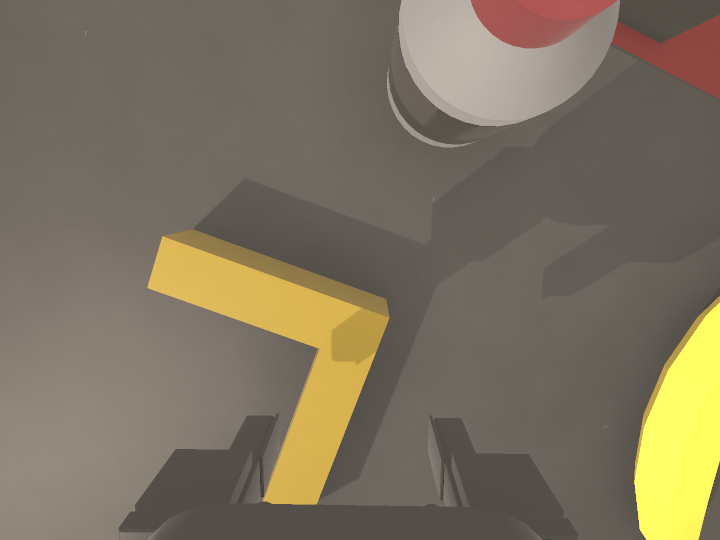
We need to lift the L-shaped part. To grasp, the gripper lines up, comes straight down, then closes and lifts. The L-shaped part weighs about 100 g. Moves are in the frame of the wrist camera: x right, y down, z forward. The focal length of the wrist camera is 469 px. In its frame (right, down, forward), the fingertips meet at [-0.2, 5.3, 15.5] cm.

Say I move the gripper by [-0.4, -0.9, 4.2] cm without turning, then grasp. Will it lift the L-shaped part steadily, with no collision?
Yes
